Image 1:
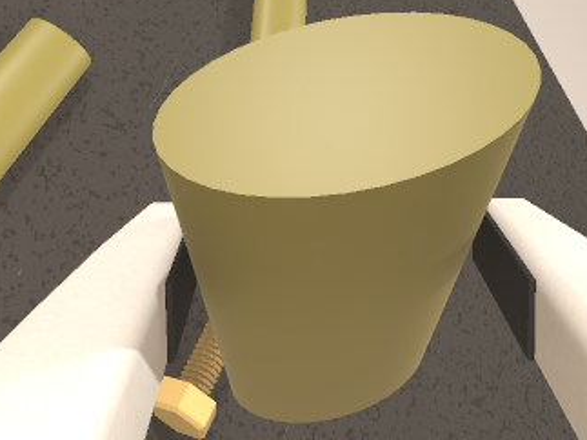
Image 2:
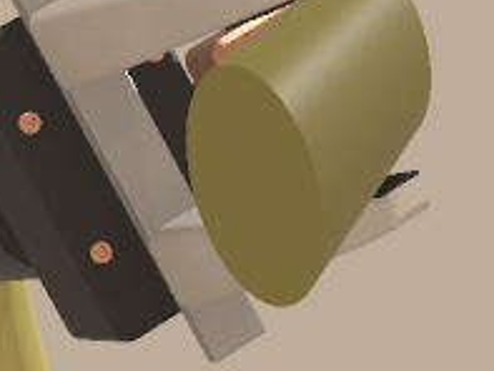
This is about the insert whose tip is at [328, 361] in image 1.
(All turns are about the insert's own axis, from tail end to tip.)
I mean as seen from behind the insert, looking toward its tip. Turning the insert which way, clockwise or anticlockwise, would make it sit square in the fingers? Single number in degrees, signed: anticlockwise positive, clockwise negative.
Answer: -13.4
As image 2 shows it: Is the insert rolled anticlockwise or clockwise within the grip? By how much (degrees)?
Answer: Clockwise, 13.4 deg
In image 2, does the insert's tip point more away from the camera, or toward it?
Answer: Toward
